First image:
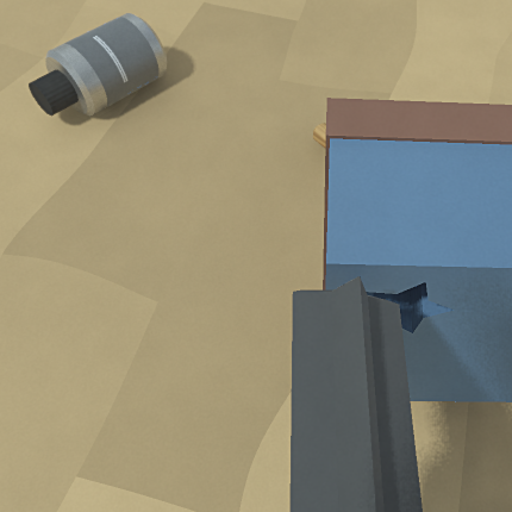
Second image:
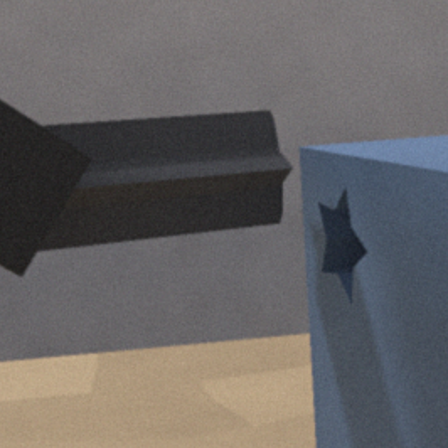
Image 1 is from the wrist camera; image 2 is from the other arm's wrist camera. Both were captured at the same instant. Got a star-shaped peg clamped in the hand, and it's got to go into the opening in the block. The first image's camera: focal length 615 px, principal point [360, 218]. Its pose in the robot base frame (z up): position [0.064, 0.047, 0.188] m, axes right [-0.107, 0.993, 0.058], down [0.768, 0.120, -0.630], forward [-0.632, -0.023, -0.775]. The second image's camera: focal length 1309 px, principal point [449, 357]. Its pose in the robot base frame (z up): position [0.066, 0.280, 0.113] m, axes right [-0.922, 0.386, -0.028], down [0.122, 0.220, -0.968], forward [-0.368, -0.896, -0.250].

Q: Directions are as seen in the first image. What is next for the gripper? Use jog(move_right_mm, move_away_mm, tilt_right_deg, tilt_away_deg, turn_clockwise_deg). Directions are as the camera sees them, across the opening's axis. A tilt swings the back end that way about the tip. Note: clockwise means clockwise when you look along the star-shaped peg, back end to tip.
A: jog(12.2, 14.5, -3, 0, 3)
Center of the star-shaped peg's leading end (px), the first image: [341, 303]
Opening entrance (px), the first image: [402, 309]
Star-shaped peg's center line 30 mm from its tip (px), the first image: [349, 465]
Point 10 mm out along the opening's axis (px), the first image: [405, 351]
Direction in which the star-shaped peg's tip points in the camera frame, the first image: [-0.06, -0.78, 0.63]
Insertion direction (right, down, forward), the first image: [-0.01, -0.78, 0.63]
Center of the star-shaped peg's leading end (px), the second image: [272, 166]
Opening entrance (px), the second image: [340, 243]
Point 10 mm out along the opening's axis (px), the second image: [289, 249]
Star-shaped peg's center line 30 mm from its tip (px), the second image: [113, 181]
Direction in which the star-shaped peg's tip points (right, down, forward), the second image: [0.85, -0.16, 0.51]
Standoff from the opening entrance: 6.9 mm
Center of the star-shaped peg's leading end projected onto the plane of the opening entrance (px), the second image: [306, 163]
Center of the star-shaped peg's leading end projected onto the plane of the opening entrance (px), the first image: [342, 272]

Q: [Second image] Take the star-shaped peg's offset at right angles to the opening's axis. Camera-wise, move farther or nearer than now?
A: Nearer

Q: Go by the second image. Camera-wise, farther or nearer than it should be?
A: Farther
